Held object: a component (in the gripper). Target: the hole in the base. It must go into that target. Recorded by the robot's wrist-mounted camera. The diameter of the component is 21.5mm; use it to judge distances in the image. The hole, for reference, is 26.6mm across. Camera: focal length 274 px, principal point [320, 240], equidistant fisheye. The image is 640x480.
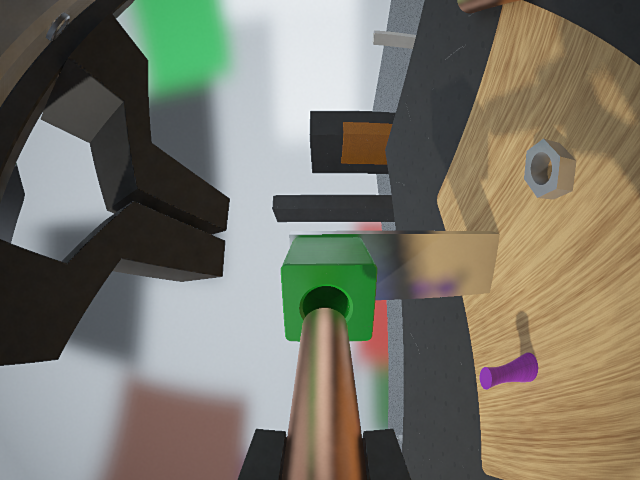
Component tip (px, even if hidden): [324, 325]
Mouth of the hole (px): [326, 308]
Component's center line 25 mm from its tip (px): [324, 357]
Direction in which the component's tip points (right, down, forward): [0.01, -0.24, 0.97]
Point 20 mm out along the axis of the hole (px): [326, 328]
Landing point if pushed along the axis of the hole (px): [324, 306]
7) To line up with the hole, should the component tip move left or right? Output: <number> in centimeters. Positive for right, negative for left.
0.1
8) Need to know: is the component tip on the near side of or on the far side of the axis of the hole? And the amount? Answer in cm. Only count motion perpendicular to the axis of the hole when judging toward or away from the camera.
0.2 cm to the near side
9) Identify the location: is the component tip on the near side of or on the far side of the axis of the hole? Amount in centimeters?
0.2 cm to the near side
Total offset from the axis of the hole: 0.2 cm
